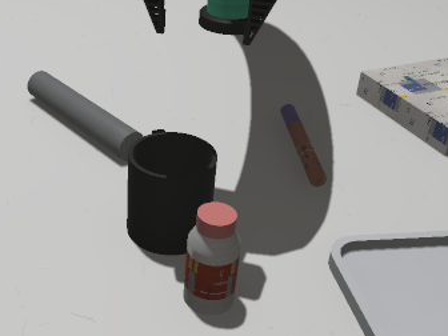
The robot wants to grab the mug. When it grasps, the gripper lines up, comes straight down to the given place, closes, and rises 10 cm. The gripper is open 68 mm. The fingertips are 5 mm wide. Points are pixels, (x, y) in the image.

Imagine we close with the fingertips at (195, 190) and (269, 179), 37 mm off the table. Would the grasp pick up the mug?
Yes
